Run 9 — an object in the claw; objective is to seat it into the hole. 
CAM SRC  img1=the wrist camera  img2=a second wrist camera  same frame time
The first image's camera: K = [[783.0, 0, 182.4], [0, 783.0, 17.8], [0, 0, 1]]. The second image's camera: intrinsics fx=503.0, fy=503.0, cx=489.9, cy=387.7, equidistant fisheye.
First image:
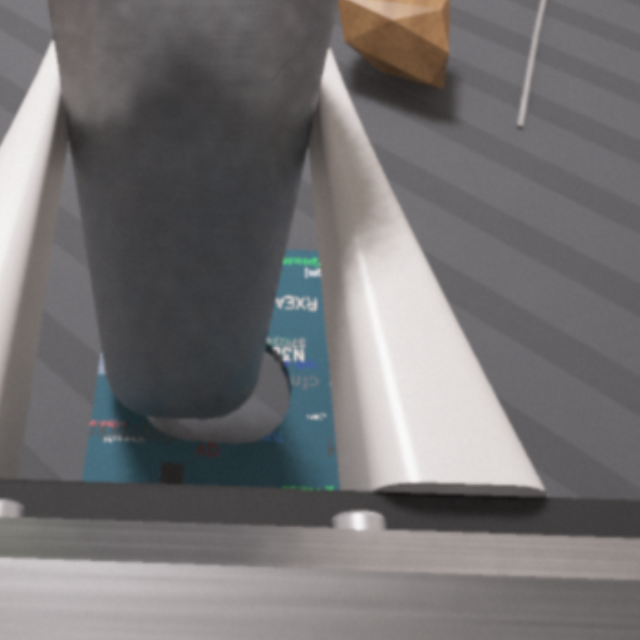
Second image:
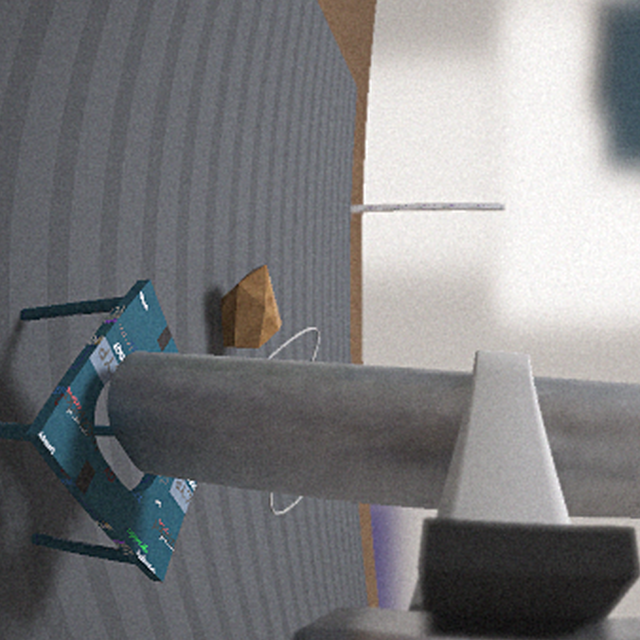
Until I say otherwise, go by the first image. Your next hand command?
Swing the object's back end 4 deg farther from the camera, pivoting on its tip. Roll it 2 deg clockwise, as seen from its back end. Shift the object 8.3 mm right and 2.0 mm closer to the camera. Then push it straight in.
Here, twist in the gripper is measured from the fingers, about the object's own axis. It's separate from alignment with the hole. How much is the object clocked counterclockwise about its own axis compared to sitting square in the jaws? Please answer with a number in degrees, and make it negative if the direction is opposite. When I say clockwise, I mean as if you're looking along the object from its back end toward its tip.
0
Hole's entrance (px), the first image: [213, 383]
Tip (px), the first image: [182, 359]
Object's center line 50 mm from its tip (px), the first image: [184, 269]
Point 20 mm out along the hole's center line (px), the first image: [214, 348]
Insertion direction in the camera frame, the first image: [0.02, 0.75, 0.66]
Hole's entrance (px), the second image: [131, 435]
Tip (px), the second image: [145, 414]
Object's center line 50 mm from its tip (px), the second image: [287, 429]
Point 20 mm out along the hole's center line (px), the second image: [179, 437]
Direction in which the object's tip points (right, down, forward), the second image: [-1.00, -0.07, -0.03]
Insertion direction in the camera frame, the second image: [-1.00, 0.01, -0.06]
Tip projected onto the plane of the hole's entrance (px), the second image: [121, 413]
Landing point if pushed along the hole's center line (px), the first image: [183, 376]
